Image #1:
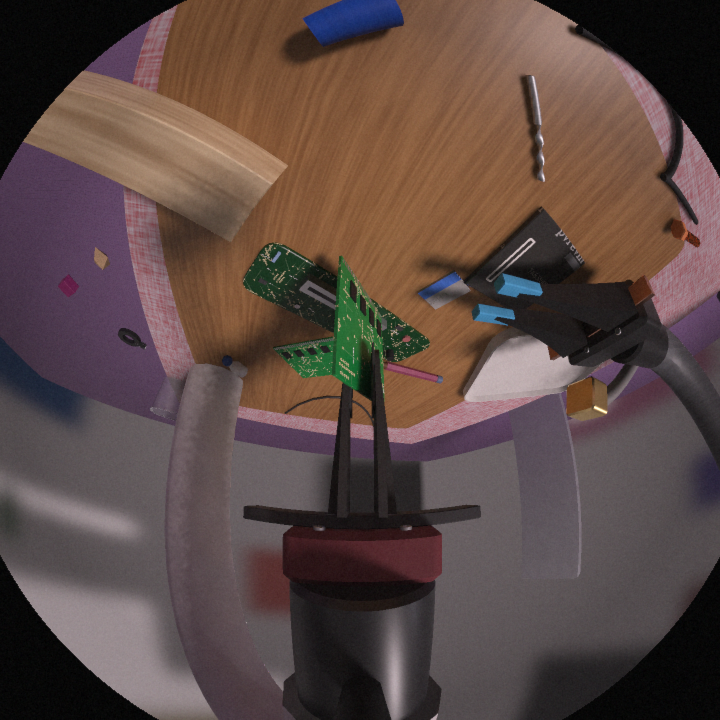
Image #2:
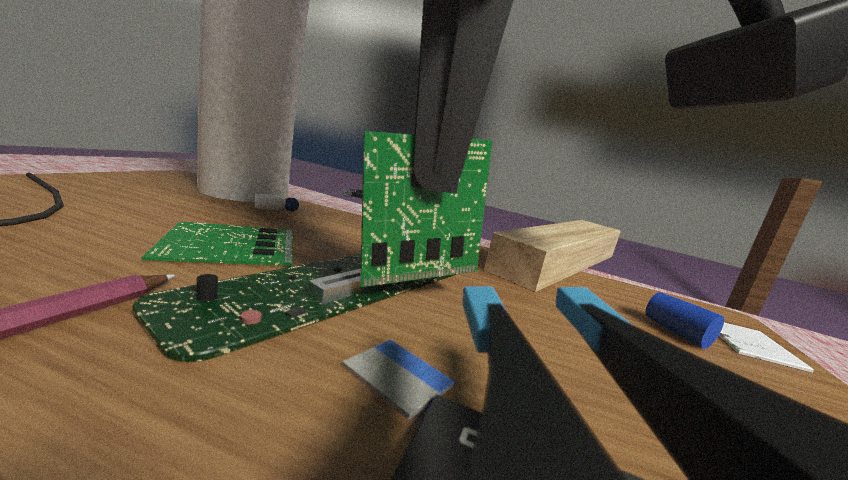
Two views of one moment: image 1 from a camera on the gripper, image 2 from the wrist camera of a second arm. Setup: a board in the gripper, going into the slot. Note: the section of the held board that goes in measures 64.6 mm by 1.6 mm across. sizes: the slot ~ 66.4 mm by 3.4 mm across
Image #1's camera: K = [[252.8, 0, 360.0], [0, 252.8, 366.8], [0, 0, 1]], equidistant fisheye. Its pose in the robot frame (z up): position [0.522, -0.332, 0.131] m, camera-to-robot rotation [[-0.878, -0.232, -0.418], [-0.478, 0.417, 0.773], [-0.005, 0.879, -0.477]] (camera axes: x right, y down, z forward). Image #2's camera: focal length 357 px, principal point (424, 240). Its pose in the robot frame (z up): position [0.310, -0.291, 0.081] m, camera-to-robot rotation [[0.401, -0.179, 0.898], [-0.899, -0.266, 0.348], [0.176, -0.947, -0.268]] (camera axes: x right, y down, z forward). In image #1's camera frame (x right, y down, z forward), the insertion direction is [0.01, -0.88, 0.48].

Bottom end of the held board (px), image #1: (363, 289)
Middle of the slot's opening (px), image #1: (346, 309)
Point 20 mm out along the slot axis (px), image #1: (345, 332)
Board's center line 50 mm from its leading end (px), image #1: (363, 362)
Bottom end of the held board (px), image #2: (423, 278)
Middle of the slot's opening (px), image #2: (375, 270)
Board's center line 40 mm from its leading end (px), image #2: (429, 199)
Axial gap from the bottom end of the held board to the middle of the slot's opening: 4 mm
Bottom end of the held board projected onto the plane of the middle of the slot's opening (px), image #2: (421, 285)
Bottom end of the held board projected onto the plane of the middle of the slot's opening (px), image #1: (363, 285)

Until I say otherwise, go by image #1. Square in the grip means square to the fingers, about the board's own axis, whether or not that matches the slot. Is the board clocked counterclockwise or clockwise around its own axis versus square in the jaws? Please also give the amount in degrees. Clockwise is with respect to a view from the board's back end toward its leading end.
Counterclockwise, 23°

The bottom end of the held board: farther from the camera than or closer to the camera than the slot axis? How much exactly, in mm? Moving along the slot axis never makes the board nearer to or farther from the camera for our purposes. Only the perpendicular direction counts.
Closer, 24 mm

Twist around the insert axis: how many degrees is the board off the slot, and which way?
24°, clockwise

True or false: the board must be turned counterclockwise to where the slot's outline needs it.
True

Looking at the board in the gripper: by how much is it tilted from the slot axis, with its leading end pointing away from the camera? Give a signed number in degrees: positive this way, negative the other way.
-6

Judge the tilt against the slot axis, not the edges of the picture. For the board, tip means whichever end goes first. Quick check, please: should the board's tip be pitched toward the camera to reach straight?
No
